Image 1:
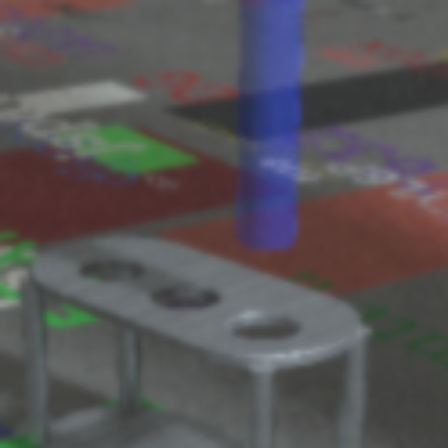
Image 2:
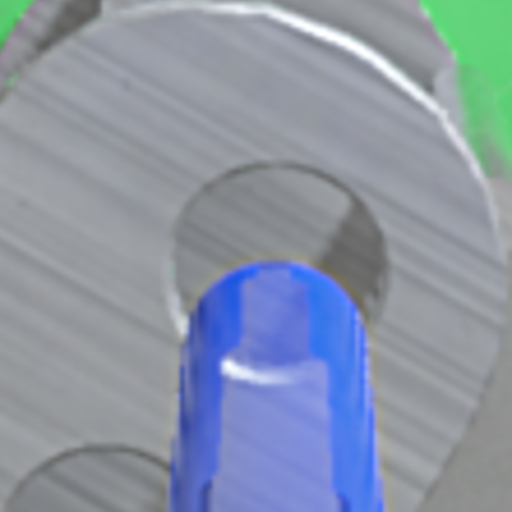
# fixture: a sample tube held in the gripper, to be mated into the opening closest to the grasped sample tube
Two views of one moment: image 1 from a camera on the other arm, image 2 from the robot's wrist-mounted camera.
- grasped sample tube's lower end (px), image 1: (265, 241)
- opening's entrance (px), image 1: (264, 325)
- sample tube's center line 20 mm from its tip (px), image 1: (268, 133)
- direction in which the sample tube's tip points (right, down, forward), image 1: [-0.01, 0.86, 0.50]
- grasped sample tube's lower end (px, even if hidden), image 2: (274, 347)
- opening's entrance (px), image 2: (276, 272)
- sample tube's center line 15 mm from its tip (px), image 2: (274, 426)
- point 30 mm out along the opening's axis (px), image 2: (274, 418)
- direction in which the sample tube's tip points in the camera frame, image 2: [0.04, -0.04, 1.00]
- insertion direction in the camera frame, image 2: [0.04, -0.04, 1.00]
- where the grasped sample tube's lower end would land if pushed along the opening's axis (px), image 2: (275, 273)
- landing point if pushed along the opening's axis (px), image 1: (264, 325)

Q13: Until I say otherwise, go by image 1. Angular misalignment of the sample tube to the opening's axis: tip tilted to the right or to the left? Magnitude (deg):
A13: 0 degrees

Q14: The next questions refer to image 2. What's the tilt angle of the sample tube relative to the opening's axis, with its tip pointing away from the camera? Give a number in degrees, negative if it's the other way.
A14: 0
